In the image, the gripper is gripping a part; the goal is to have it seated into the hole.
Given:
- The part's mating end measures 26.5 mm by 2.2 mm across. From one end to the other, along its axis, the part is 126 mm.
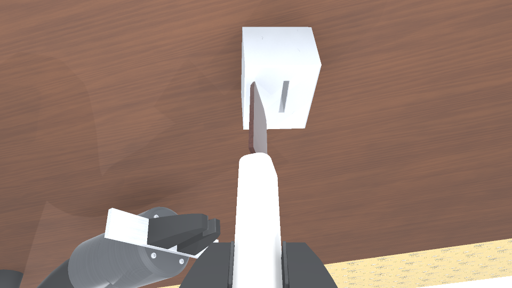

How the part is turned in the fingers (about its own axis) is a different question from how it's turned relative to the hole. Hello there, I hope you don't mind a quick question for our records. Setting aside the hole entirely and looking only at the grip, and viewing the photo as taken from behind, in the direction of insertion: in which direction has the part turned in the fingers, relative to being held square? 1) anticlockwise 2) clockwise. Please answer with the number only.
1
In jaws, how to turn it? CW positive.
+15°
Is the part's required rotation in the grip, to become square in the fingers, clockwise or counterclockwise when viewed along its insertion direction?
Clockwise
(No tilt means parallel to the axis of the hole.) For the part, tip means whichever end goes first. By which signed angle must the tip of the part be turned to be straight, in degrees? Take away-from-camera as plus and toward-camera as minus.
-11°
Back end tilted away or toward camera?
toward
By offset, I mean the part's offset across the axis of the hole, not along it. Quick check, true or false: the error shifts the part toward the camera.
True
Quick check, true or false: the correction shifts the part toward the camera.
False
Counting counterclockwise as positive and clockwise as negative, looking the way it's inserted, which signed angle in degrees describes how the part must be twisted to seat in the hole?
-18°
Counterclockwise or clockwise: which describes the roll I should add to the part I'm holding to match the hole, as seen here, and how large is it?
Clockwise, 18°.
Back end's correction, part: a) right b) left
a
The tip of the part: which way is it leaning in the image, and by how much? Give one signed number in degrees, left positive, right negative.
-3°
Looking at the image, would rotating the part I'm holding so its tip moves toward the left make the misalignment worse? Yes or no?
No
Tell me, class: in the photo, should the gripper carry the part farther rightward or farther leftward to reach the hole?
It should carry it farther rightward.
